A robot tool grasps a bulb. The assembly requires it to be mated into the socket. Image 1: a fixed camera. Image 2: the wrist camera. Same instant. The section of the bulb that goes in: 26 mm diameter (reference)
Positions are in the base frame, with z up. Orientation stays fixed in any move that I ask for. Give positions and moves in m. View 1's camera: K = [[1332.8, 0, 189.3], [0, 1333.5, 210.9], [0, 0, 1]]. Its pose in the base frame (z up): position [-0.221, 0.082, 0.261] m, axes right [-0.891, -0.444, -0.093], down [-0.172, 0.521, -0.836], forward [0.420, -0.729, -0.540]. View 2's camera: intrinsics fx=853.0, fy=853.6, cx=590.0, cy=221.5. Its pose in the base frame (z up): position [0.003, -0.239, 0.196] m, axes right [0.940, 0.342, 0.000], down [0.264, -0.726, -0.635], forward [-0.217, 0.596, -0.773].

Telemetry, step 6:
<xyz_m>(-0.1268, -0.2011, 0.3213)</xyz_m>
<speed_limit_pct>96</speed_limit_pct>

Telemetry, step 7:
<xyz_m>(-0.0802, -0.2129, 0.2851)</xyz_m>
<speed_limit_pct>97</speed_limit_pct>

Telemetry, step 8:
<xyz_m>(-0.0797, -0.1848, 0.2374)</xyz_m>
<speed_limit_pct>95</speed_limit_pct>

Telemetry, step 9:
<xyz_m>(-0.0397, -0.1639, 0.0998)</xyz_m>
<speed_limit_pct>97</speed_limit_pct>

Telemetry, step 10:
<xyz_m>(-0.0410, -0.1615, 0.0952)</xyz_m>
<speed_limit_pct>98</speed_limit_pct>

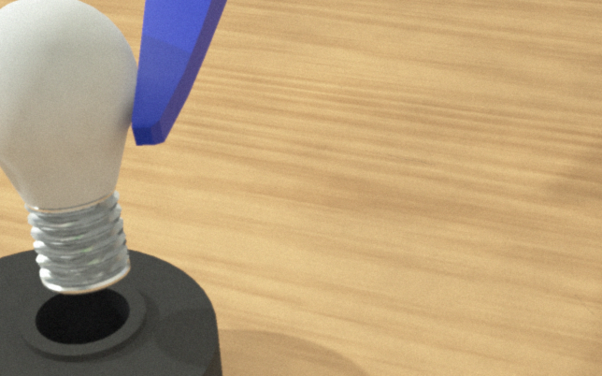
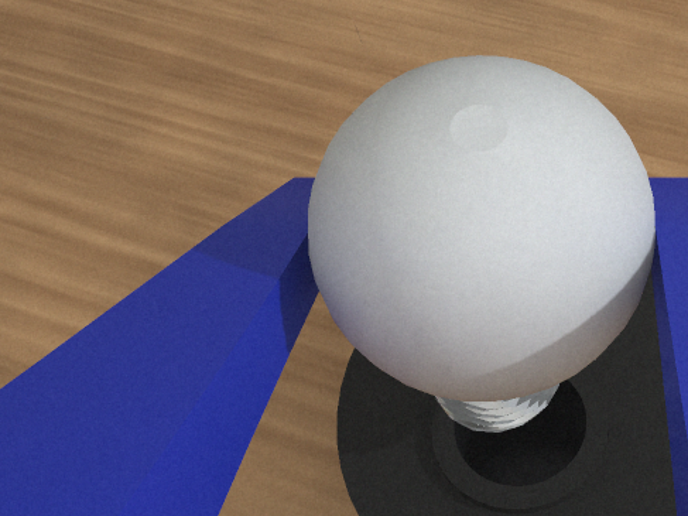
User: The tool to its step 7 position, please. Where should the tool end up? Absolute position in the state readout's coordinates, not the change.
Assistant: (-0.0802, -0.2129, 0.2851)

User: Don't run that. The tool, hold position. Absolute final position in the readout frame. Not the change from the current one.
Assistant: (-0.0410, -0.1615, 0.0952)

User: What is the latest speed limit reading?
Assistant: 98%
